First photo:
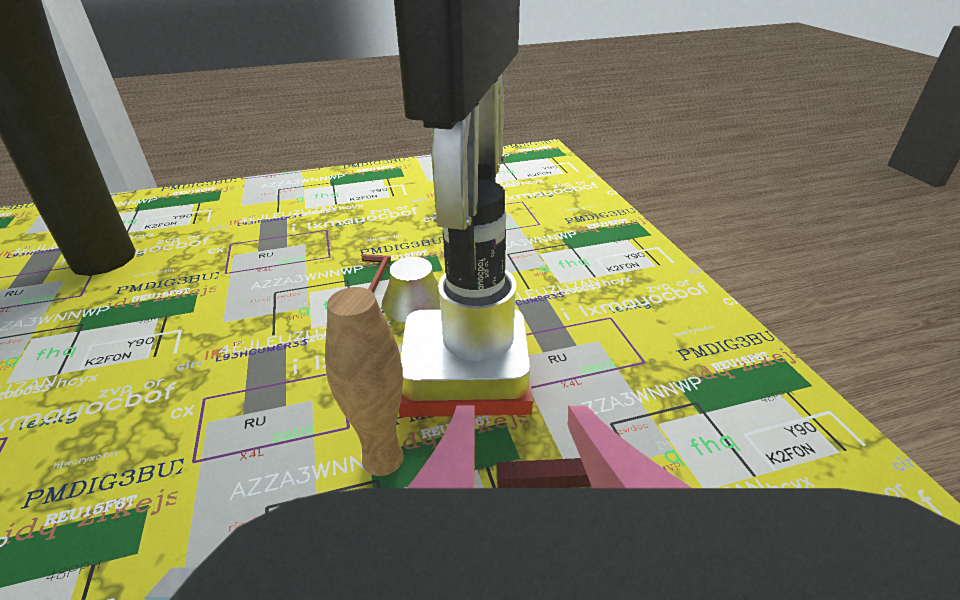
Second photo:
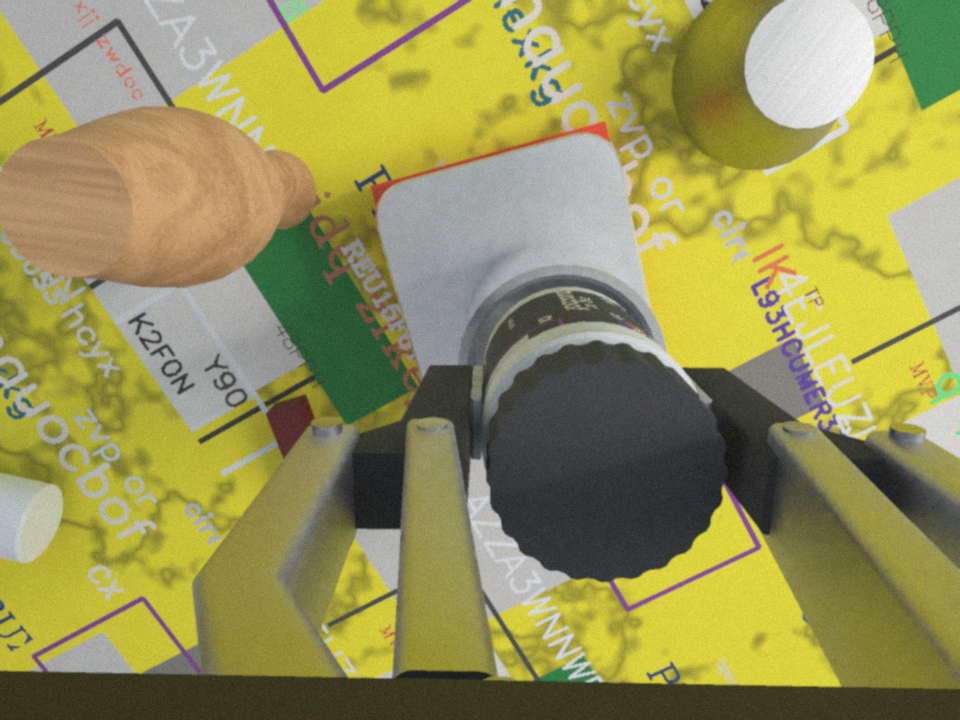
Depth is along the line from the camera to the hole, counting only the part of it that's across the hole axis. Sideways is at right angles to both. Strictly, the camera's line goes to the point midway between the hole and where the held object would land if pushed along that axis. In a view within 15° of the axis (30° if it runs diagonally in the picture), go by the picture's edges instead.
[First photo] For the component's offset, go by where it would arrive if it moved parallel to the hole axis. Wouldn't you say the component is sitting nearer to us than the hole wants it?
No
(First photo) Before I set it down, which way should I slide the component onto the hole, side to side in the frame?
Right
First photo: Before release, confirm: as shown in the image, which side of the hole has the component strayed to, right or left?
Left
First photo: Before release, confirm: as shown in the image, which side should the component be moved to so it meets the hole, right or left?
Right
